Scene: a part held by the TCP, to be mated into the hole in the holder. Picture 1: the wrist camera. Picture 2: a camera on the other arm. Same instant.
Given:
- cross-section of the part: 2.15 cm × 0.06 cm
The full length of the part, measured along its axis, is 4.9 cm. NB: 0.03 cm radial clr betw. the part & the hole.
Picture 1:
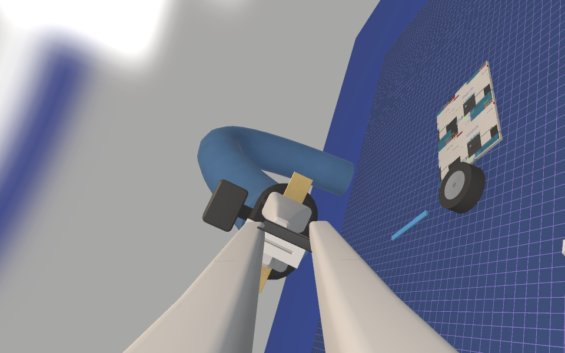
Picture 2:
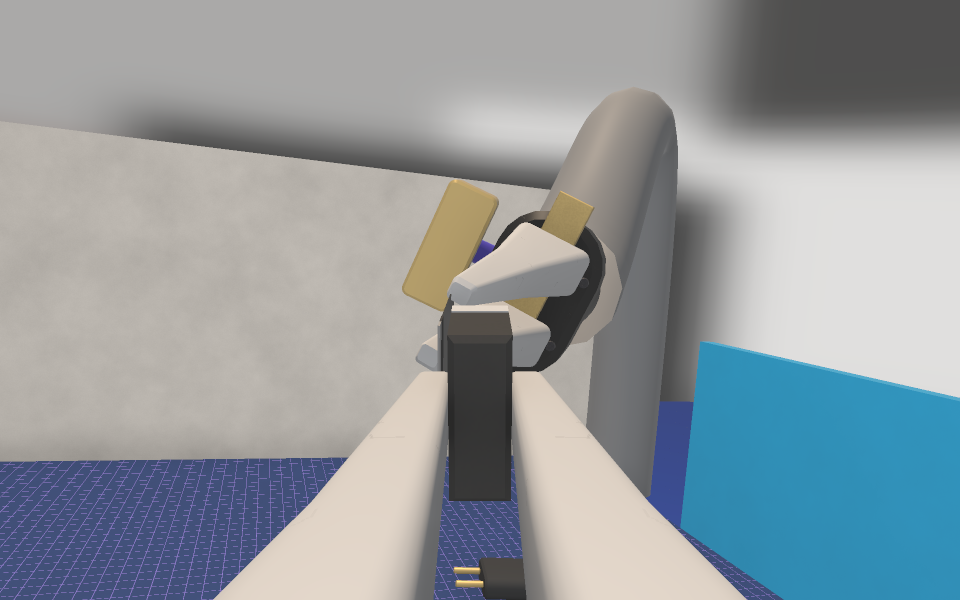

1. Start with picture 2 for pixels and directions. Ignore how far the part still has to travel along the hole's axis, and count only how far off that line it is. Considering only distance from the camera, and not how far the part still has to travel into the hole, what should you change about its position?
Move it closer to the camera
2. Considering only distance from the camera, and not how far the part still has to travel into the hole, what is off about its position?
It is too far from the camera
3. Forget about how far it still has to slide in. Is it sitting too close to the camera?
No
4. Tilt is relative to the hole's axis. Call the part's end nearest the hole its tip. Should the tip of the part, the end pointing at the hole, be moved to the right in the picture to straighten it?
Yes
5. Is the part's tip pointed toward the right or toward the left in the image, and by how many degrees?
Toward the left, 2°
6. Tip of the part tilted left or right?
Left
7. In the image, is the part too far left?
Yes
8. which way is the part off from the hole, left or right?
left
